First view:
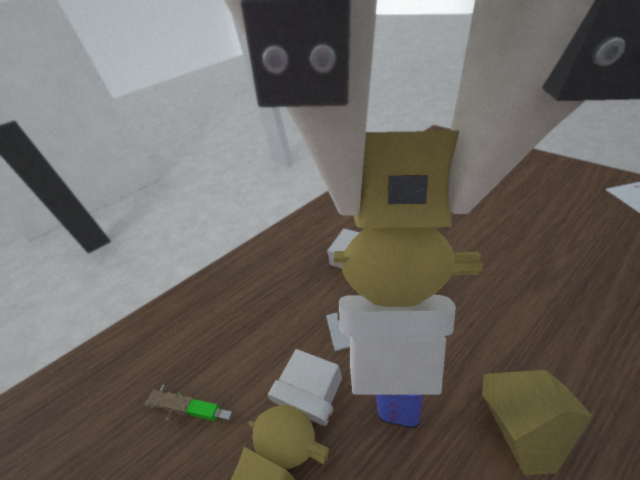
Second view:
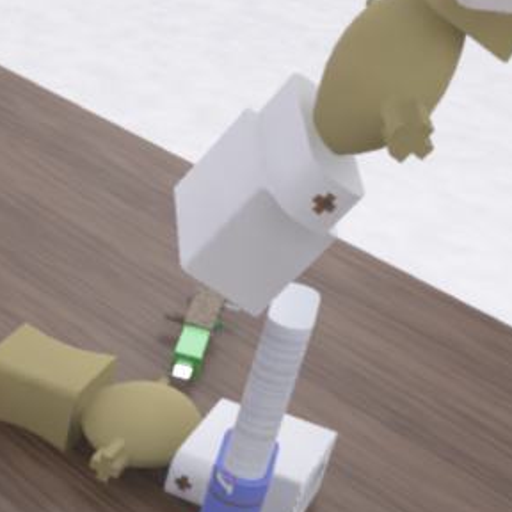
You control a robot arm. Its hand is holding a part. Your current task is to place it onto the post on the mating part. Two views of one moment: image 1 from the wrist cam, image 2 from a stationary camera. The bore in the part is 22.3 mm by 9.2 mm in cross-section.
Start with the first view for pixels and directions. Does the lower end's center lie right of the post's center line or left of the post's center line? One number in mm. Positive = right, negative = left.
-2.5
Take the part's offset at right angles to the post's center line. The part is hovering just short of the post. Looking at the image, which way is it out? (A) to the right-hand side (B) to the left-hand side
B
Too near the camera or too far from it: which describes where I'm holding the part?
Too near the camera.
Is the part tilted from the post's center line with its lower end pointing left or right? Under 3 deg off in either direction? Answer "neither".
left
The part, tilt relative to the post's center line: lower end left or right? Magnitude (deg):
left, 4 deg
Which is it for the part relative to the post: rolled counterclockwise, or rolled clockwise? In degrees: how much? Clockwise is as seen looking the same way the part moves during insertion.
counterclockwise, 16 deg
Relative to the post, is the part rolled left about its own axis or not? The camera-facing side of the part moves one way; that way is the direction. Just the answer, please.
no
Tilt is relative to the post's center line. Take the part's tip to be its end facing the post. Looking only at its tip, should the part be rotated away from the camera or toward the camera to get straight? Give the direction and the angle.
Away from the camera, 27°
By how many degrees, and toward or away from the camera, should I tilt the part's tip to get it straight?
27 degrees, away from the camera.
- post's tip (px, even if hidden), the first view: [397, 344]
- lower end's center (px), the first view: [392, 377]
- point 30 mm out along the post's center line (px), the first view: [397, 302]
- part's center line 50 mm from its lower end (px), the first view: [398, 254]
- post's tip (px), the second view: [294, 305]
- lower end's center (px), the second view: [213, 251]
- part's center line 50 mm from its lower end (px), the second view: [401, 54]
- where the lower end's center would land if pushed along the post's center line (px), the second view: [205, 282]
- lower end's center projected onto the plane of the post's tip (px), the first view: [392, 385]
